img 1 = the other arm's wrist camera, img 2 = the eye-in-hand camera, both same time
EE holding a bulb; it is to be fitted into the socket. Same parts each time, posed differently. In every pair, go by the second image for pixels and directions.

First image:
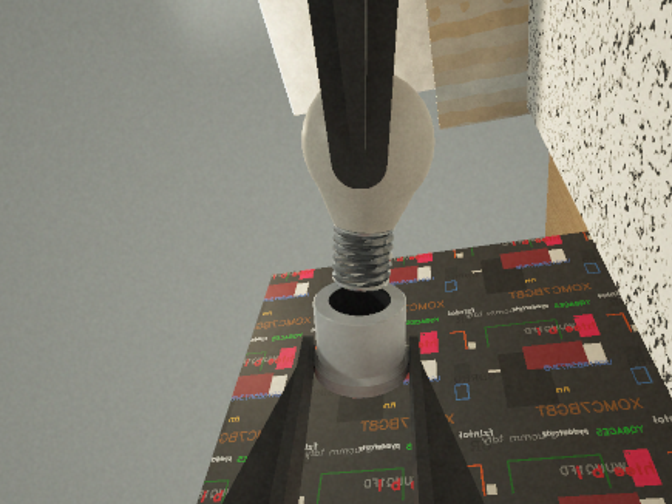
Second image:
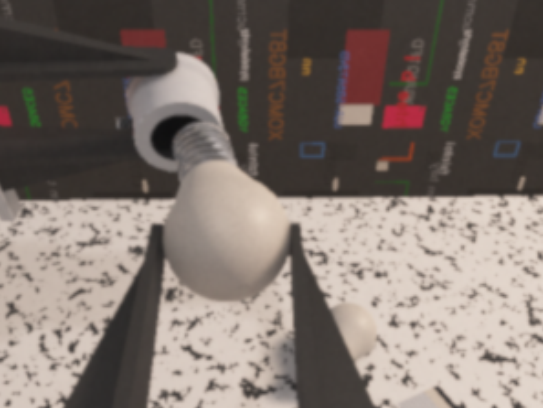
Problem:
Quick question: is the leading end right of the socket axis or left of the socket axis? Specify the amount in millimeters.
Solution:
Right, 5.7 mm
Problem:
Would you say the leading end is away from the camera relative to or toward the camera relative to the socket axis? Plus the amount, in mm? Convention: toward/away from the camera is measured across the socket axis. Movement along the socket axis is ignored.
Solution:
Away, 0.4 mm
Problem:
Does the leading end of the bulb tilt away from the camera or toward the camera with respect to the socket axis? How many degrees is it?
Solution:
Toward, 4 deg

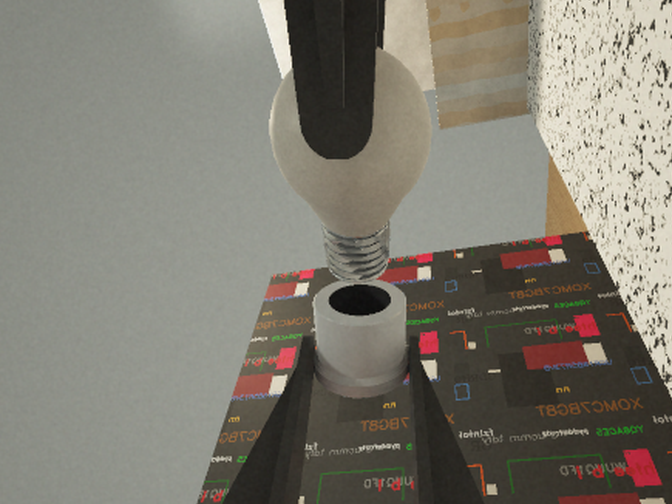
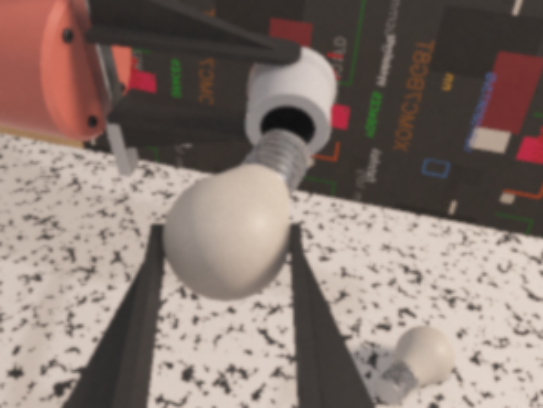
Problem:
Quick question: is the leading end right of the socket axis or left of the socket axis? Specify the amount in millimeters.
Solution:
0.0 mm
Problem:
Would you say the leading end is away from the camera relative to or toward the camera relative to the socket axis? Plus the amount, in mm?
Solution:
Toward, 0.3 mm
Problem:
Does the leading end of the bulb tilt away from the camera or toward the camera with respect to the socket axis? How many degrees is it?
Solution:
Toward, 2 deg
